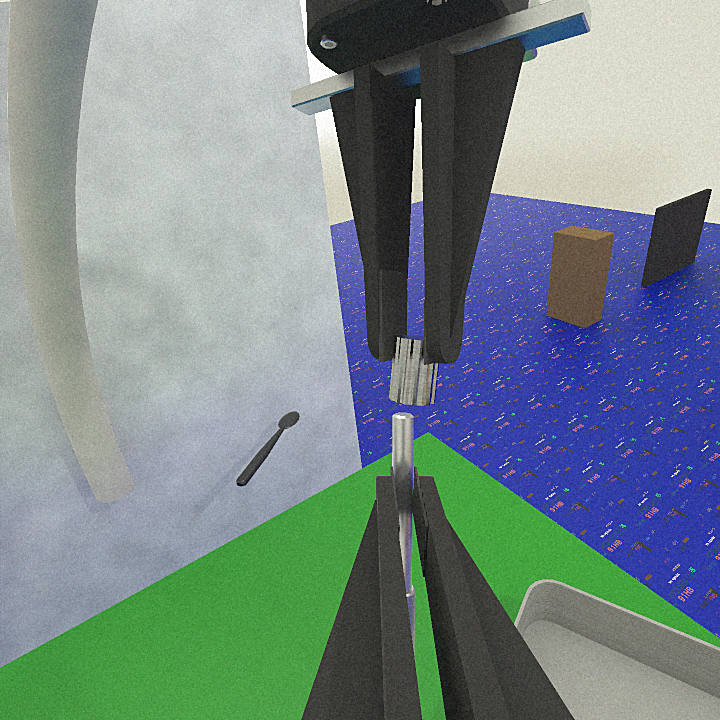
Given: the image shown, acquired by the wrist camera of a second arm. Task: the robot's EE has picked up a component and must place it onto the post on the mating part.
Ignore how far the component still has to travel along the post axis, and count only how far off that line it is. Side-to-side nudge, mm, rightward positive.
-2.8 mm
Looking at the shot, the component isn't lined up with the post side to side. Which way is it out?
Right
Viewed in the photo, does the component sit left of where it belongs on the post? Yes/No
No
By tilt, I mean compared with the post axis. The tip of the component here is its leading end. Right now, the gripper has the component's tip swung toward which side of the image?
Left
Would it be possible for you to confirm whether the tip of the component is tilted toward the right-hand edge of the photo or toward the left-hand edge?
It is tilted toward the left-hand edge.
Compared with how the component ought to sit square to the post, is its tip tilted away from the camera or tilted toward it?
Away from the camera
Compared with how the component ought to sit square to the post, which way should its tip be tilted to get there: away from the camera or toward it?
Toward it
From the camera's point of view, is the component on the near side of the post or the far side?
The far side.
